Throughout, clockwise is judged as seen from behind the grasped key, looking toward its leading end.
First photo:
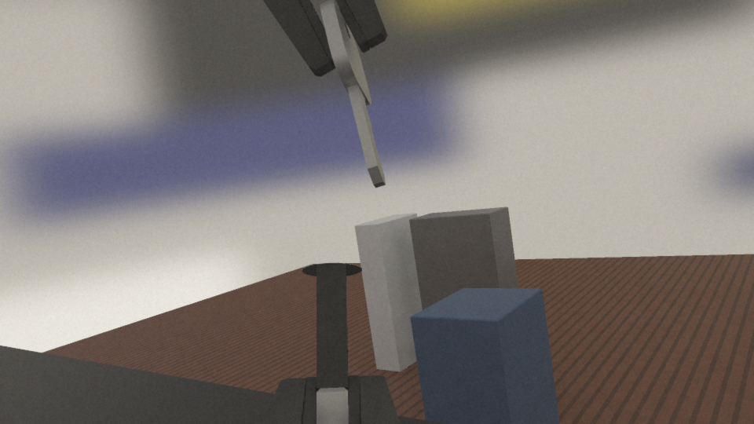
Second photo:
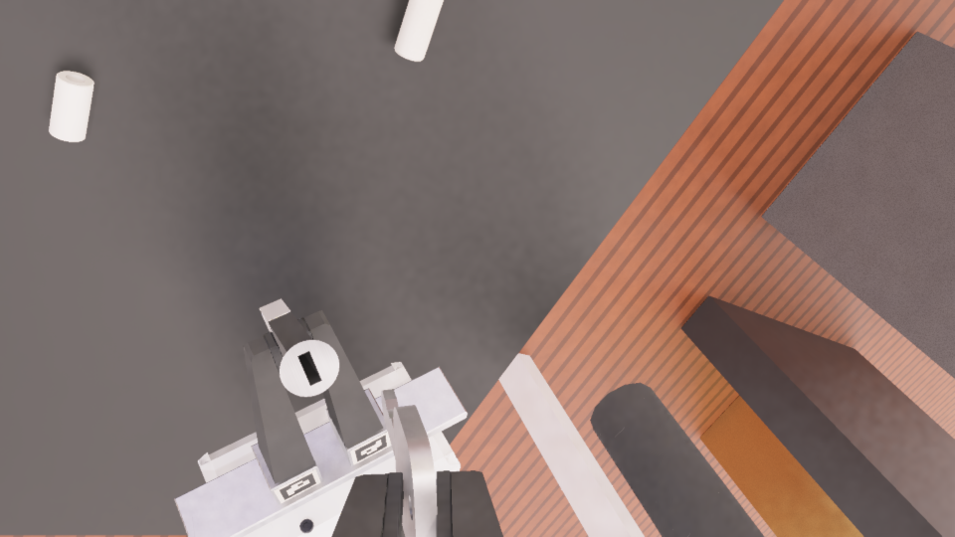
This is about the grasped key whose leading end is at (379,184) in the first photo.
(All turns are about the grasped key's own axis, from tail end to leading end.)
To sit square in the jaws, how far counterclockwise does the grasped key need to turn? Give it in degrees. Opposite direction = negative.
-0.7
